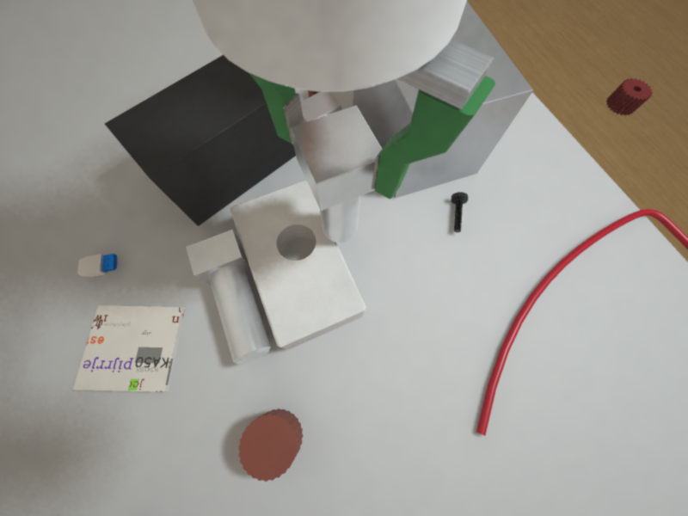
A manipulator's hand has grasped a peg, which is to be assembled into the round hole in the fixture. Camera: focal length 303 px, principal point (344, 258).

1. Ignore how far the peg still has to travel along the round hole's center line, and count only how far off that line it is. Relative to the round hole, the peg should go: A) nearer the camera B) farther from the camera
A
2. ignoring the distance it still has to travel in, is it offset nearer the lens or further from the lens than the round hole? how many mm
further from the lens, 3 mm
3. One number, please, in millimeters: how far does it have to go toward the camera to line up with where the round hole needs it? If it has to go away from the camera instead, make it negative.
+3 mm
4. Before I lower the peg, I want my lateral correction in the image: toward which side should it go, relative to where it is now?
The left.
